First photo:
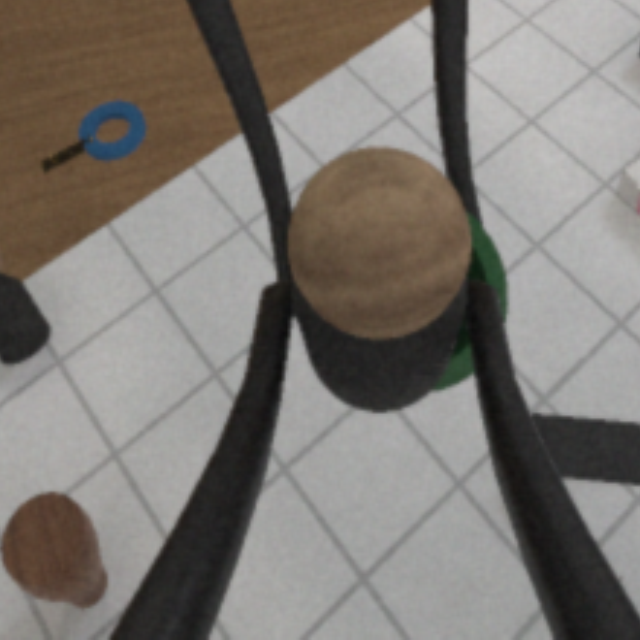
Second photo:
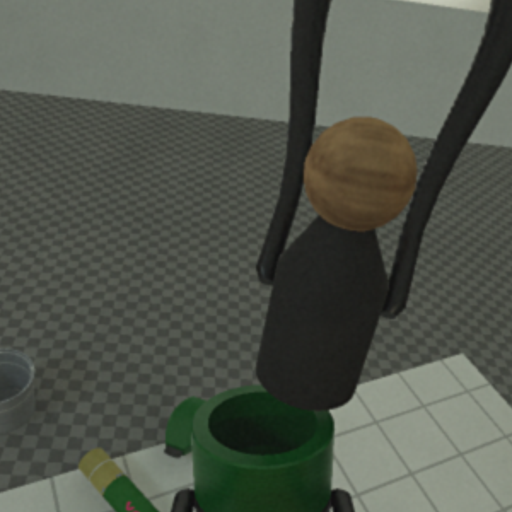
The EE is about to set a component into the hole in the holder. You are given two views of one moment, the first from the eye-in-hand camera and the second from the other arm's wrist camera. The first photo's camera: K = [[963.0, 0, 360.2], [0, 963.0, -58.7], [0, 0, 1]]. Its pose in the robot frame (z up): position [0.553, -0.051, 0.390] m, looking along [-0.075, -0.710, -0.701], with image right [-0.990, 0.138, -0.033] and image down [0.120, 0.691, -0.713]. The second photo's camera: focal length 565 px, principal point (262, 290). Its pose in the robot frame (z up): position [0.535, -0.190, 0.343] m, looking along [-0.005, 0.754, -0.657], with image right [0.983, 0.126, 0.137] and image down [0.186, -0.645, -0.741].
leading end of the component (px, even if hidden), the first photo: (379, 331)
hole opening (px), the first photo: (417, 287)
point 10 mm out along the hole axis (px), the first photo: (433, 277)
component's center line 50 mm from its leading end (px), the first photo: (379, 224)
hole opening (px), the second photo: (262, 420)
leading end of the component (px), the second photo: (305, 377)
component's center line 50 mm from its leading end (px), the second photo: (367, 145)
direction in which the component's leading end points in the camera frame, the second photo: [-0.17, 0.86, 0.49]
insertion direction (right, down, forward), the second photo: [0.00, 0.93, 0.36]
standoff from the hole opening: 7.2 mm
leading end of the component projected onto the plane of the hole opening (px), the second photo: (304, 406)
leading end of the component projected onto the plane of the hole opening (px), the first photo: (369, 335)
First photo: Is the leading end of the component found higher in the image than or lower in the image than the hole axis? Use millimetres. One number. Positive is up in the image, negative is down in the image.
-7.1
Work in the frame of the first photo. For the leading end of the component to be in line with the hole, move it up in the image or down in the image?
up
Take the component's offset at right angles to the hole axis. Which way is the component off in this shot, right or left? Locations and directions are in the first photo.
It's off to the left.
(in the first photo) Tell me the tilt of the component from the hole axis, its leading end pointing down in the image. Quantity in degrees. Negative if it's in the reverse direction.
6
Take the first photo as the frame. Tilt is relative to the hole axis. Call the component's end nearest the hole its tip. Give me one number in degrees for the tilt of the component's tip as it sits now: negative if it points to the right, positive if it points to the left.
-12°
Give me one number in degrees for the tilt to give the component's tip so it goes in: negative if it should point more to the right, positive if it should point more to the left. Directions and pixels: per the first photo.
+12°
